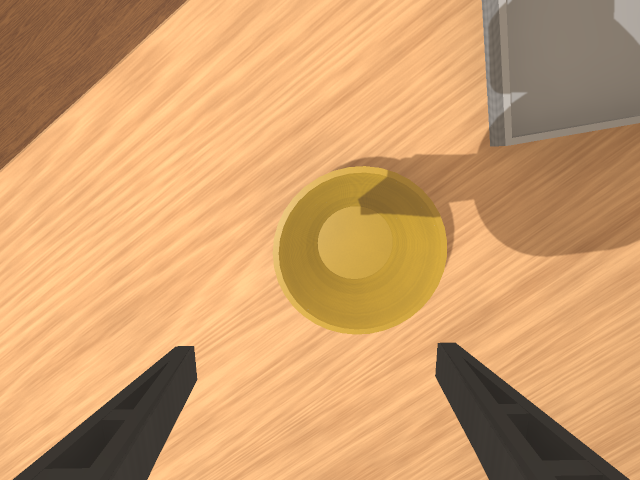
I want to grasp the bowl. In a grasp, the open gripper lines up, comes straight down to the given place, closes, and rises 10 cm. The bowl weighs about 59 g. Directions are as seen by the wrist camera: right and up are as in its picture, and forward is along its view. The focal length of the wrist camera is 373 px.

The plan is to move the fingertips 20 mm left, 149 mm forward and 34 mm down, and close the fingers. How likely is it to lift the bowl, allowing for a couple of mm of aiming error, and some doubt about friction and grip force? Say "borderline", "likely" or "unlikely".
unlikely

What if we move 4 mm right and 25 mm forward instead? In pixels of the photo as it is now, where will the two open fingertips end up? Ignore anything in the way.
[235, 338] and [424, 336]

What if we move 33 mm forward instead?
[228, 331] and [406, 328]

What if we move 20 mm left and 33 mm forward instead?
[169, 330] and [348, 328]
